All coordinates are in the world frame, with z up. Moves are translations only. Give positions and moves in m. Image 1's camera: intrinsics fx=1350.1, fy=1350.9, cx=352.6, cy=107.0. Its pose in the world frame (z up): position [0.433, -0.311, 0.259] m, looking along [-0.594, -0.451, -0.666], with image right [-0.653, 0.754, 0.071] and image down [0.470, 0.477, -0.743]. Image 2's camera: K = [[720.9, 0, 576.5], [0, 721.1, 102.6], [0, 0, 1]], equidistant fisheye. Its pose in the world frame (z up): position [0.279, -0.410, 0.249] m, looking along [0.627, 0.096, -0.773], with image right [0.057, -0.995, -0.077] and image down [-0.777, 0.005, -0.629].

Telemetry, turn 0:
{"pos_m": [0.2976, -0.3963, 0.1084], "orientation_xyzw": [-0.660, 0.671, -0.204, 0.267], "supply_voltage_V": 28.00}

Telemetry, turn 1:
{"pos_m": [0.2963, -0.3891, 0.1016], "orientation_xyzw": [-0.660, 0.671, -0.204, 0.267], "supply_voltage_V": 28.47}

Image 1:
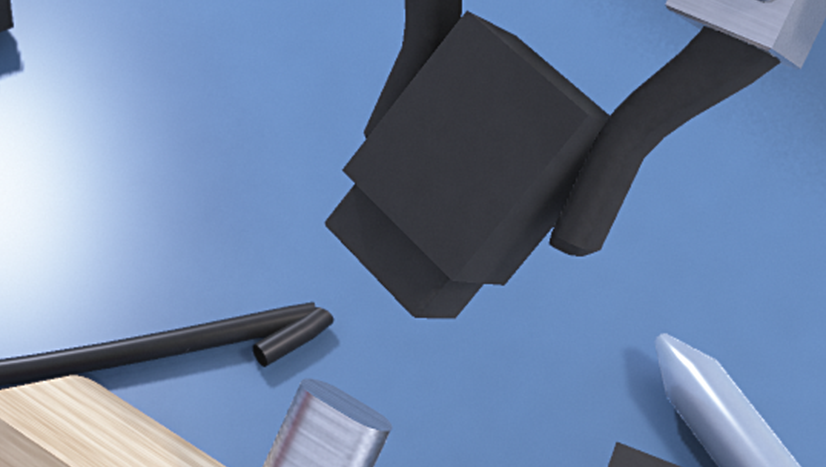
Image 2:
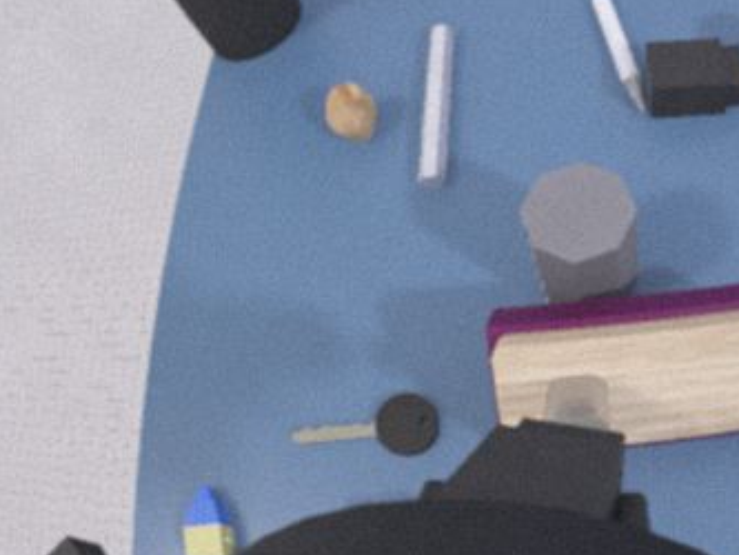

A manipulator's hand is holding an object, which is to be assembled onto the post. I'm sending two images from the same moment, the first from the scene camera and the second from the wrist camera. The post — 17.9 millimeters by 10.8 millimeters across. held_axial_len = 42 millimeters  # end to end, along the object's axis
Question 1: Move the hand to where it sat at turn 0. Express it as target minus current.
[0.0013, -0.0072, 0.0068]
